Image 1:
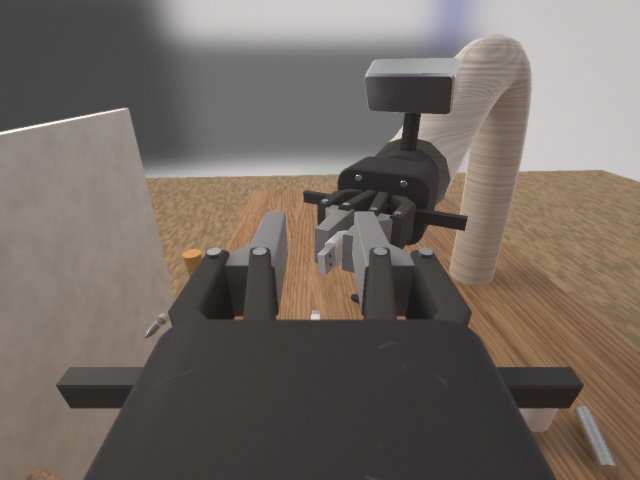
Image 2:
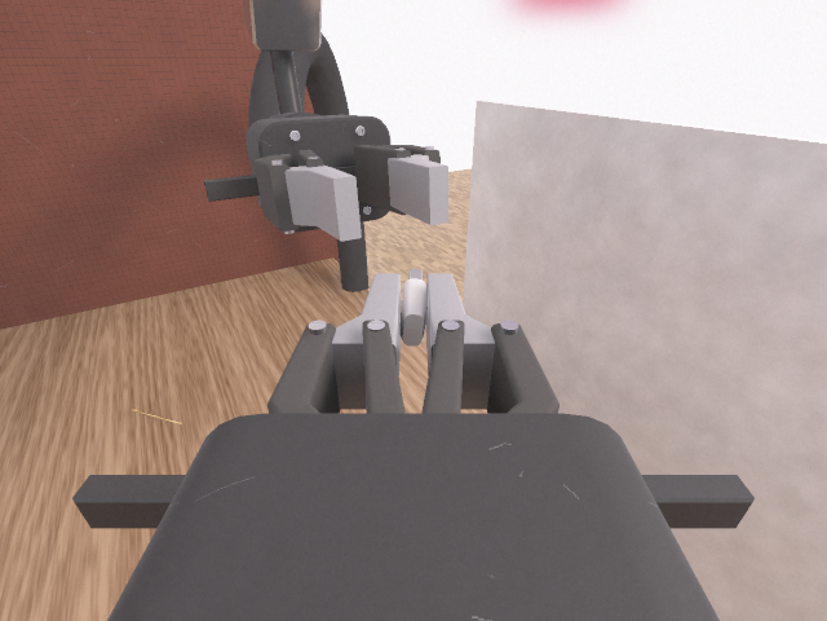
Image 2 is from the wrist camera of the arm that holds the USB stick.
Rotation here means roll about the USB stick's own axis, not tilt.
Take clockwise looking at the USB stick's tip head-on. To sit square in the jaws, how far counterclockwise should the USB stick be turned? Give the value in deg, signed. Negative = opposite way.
-6

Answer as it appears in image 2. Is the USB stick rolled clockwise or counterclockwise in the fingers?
Clockwise
